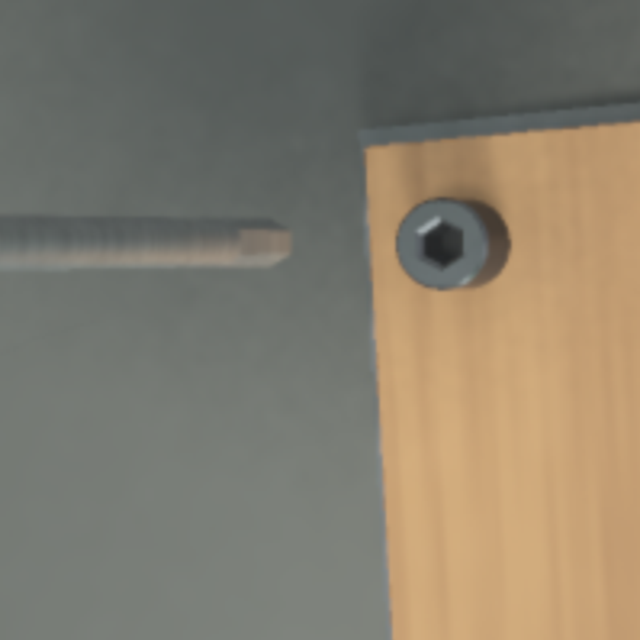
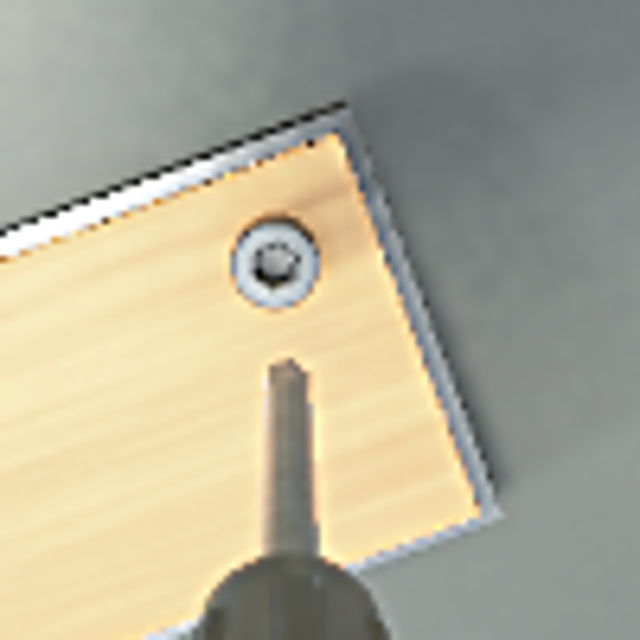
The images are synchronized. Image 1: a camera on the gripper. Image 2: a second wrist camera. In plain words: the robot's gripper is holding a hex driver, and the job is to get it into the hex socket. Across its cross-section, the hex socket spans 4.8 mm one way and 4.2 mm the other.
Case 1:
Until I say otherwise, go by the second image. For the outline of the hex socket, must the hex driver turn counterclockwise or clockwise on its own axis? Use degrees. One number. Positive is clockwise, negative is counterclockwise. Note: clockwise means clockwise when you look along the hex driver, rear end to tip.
-3.3
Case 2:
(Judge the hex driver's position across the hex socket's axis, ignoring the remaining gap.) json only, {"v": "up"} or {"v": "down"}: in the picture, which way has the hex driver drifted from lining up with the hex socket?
{"v": "down"}
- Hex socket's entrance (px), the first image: [439, 243]
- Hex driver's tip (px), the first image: [272, 242]
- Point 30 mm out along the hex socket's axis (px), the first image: [309, 244]
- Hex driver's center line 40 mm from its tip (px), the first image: [35, 242]
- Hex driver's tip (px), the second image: [287, 379]
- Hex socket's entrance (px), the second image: [275, 266]
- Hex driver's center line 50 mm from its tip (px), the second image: [288, 518]
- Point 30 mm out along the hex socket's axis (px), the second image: [274, 315]
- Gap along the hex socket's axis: 44.9 mm
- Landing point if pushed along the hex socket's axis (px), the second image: [286, 296]
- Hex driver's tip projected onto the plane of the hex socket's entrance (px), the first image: [473, 242]
